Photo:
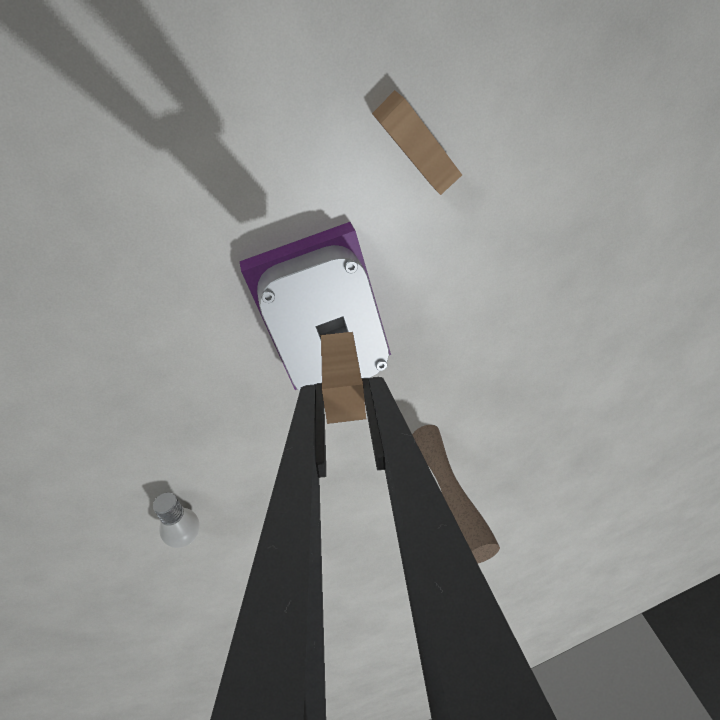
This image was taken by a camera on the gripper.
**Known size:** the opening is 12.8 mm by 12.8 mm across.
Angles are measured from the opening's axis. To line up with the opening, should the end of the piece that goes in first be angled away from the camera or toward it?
toward
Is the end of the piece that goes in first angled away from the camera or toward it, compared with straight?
away
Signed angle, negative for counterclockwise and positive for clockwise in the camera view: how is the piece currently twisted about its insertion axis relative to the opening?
12°
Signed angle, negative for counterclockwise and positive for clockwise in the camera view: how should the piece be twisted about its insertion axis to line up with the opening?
-12°
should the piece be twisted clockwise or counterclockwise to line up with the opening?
counterclockwise
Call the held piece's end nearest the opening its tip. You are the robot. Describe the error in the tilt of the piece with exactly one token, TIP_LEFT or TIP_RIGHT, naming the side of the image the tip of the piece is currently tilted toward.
TIP_RIGHT
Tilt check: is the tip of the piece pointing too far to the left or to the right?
right
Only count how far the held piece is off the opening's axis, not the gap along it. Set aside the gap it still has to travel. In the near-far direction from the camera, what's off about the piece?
It's too near the camera.
